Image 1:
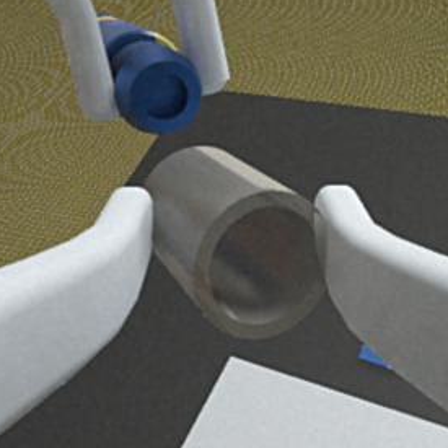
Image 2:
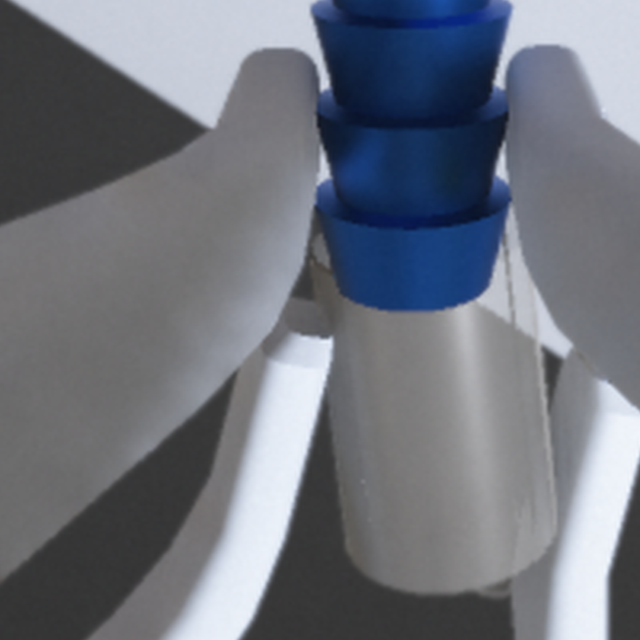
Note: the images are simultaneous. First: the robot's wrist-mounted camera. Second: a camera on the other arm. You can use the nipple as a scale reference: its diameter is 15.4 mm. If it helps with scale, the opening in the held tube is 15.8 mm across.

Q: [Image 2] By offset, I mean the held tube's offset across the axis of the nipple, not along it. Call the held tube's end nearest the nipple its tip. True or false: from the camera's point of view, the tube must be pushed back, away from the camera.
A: False

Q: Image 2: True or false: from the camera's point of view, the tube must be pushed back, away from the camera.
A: False

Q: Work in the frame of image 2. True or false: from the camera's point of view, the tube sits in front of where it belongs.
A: False

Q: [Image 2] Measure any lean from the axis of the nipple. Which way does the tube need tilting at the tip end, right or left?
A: Right

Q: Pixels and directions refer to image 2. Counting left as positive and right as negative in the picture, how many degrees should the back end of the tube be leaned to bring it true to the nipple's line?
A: 6°
